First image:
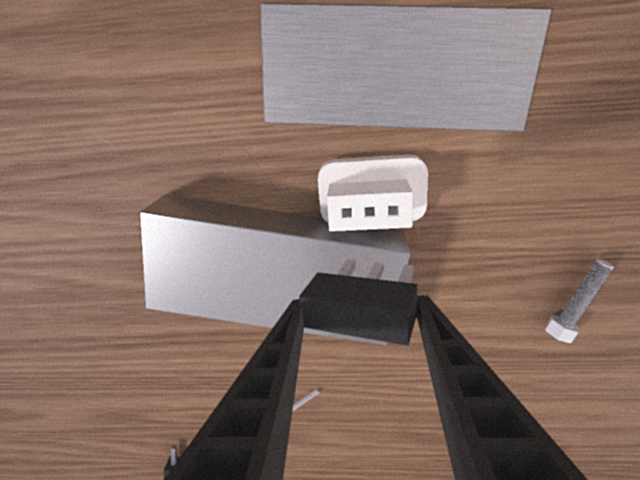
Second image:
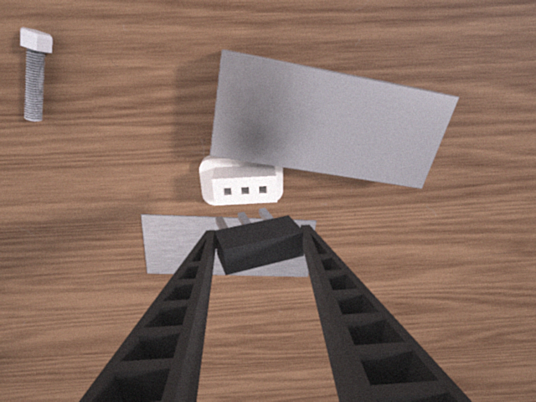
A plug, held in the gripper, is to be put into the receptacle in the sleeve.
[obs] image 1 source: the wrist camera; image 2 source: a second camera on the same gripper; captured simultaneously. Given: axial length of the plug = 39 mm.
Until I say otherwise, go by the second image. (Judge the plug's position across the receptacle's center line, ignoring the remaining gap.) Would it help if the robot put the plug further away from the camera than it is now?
Yes

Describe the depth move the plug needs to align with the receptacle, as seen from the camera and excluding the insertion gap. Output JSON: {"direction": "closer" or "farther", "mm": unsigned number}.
{"direction": "farther", "mm": 6.4}

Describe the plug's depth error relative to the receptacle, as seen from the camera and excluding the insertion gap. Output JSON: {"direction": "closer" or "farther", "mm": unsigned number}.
{"direction": "closer", "mm": 6.4}

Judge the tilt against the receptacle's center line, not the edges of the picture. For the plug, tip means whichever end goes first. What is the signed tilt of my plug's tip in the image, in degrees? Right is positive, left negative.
-17°

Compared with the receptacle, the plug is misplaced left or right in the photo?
Left

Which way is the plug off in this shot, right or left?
It's off to the left.

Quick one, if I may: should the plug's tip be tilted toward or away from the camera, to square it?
Toward
